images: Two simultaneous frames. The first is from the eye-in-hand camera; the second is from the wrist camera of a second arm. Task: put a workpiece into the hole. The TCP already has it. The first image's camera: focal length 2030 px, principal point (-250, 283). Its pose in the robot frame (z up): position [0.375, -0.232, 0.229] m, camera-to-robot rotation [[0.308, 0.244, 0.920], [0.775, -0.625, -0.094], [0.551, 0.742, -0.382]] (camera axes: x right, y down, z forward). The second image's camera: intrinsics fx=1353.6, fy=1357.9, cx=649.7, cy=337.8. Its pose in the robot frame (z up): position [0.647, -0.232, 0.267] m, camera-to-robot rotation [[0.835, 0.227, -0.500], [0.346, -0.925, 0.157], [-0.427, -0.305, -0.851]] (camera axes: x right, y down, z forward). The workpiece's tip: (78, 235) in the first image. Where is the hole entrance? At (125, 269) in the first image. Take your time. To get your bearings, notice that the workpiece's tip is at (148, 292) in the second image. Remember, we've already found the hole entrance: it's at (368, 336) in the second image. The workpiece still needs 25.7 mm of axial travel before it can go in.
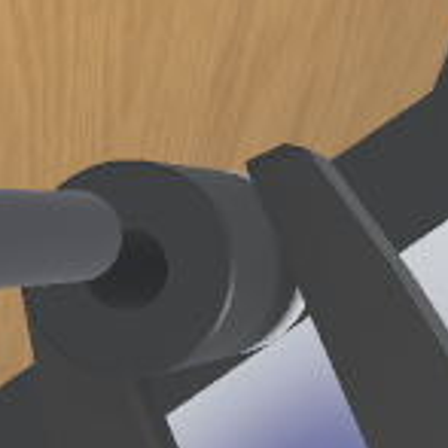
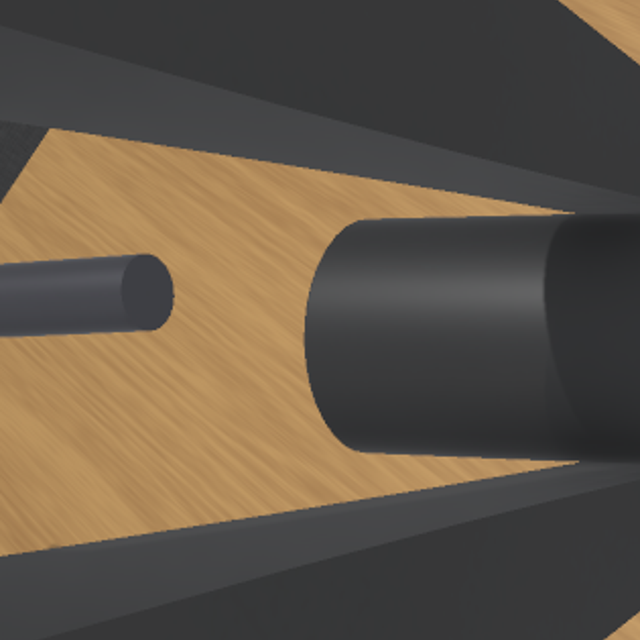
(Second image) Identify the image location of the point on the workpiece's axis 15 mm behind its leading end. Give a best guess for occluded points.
(28, 299)
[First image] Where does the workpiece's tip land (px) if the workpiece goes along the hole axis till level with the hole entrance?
(156, 235)
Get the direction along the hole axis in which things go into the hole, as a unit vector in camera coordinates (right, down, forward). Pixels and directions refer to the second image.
[0.94, 0.01, -0.33]
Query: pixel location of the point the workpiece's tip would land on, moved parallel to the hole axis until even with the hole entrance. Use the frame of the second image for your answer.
(378, 291)
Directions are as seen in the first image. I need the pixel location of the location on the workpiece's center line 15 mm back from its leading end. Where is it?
(14, 238)
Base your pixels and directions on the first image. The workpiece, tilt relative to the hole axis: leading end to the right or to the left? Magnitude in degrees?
right, 2°
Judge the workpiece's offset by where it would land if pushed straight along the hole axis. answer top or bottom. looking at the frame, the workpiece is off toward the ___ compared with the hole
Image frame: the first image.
top
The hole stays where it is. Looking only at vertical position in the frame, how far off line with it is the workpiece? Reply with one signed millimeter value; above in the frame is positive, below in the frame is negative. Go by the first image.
+3.2 mm
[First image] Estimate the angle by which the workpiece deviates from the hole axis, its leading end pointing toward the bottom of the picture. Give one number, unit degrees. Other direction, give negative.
-1
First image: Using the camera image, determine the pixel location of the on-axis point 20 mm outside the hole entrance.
(63, 272)
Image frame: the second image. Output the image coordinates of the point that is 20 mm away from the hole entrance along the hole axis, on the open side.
(184, 334)
